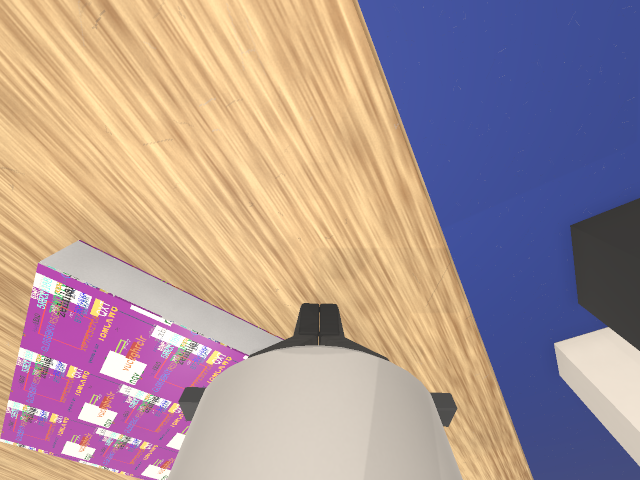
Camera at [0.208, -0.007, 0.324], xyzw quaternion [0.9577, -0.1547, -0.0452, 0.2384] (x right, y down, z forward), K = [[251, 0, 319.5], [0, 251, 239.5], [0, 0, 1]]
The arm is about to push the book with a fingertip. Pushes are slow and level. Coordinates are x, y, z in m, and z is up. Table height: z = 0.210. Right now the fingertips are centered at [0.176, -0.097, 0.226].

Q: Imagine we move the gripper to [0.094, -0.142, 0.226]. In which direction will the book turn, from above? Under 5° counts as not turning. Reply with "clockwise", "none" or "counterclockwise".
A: clockwise
